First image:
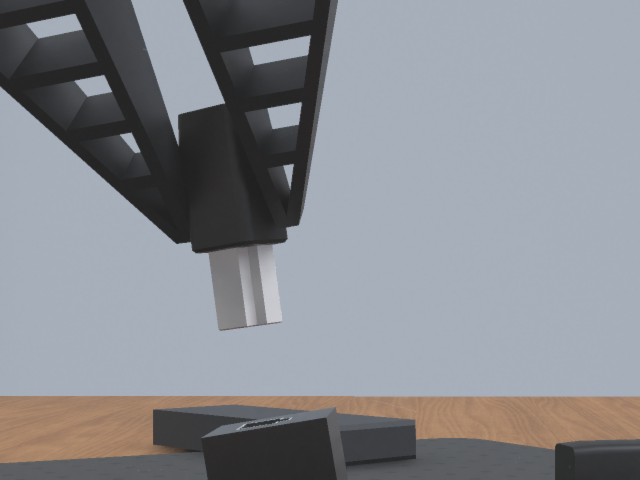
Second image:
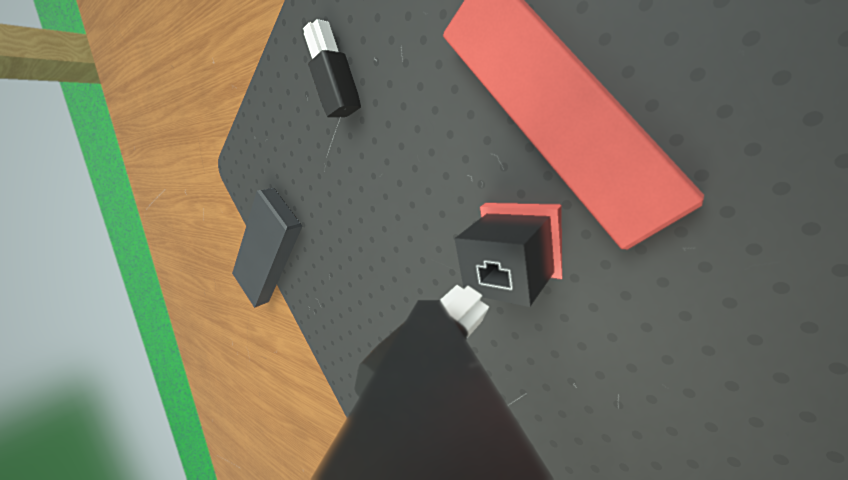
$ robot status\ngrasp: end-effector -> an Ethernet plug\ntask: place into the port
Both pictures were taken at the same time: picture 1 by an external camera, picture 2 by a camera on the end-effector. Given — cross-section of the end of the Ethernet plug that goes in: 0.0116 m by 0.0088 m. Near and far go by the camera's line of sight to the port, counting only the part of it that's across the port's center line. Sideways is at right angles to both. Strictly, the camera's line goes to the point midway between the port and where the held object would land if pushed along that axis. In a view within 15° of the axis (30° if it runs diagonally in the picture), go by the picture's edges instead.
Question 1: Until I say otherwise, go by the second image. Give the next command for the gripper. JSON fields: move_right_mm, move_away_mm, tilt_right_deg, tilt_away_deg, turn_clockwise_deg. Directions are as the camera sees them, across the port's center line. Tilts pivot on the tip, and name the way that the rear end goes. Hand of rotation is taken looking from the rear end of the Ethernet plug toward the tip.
{"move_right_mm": 0.1, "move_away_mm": 1.9, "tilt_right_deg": 1, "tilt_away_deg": 2, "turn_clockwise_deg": -28}
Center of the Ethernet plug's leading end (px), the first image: [251, 326]
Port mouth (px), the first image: [260, 423]
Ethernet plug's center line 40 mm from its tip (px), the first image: [223, 117]
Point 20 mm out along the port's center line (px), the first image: [242, 318]
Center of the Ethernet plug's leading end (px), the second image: [469, 302]
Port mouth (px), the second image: [494, 277]
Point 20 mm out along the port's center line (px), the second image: [464, 309]
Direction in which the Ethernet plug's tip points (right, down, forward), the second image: [0.58, -0.38, 0.72]
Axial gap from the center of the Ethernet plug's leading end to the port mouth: 18.3 mm
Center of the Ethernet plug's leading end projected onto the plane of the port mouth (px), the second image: [496, 274]
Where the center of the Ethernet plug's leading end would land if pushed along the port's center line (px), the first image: [267, 423]
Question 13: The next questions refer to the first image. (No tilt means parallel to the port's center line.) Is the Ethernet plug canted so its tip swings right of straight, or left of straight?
Left
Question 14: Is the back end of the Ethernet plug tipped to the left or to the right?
right
